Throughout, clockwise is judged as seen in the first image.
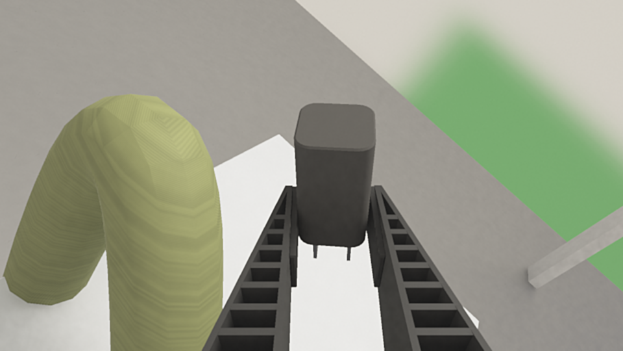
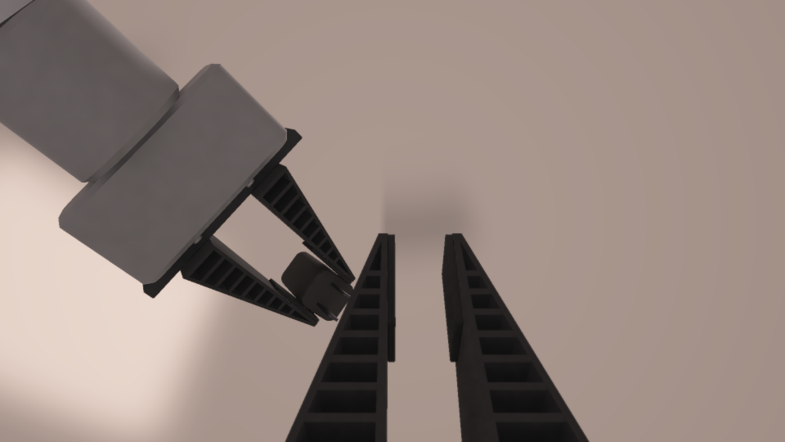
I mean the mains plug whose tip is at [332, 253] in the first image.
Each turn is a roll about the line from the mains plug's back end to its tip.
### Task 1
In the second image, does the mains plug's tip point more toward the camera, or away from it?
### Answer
Toward
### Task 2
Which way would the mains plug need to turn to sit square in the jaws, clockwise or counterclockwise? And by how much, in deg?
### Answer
6 degrees counterclockwise
